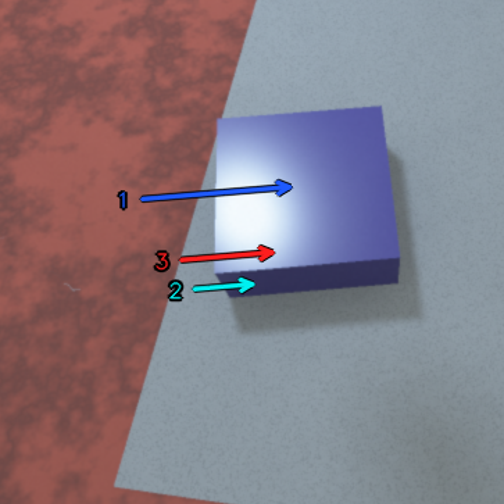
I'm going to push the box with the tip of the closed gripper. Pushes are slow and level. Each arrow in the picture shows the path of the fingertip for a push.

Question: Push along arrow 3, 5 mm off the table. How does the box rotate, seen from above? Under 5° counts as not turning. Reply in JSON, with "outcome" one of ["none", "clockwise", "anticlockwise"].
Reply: {"outcome": "anticlockwise"}

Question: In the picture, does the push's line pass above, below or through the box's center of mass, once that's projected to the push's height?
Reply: Below it

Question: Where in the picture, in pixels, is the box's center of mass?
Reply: (306, 200)

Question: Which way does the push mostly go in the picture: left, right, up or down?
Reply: right

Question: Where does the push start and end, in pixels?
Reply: From (181, 259) to (271, 252)
